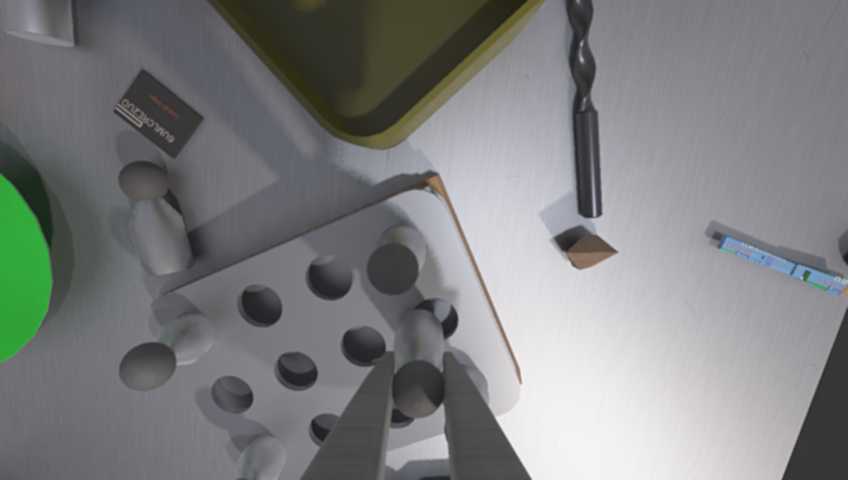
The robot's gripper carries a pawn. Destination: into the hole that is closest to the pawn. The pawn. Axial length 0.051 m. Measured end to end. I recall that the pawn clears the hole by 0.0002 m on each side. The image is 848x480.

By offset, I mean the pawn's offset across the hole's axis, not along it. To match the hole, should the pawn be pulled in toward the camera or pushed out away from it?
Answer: Pulled in

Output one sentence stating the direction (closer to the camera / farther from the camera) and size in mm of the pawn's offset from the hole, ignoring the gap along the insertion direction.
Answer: The pawn is 6 mm farther from the camera.

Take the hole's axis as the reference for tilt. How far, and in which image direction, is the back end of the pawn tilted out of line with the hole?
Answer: 4° to the right

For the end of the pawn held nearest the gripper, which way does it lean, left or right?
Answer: right

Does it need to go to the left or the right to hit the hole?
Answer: right

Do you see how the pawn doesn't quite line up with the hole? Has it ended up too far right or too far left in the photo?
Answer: It's ended up too far left.

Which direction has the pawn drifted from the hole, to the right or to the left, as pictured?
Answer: It has drifted to the left.
